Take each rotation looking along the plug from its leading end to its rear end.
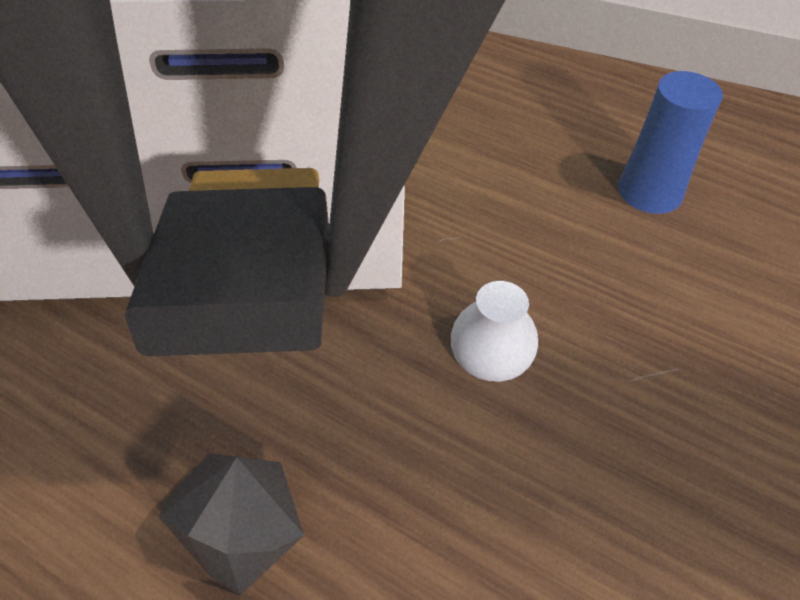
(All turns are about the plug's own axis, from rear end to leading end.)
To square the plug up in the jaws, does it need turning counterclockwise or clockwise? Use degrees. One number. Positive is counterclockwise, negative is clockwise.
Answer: +8
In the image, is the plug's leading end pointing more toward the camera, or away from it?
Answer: Away
